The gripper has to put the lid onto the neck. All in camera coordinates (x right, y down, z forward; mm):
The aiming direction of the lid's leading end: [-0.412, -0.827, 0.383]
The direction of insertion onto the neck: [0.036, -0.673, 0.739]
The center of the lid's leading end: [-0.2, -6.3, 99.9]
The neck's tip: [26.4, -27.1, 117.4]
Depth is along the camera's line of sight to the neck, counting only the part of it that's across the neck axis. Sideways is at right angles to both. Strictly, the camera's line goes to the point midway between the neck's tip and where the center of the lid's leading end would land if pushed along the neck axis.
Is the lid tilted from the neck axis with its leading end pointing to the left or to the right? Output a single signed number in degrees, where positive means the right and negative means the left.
-22
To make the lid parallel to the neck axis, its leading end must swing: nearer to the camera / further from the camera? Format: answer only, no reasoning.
further
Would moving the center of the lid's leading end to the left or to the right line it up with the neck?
right
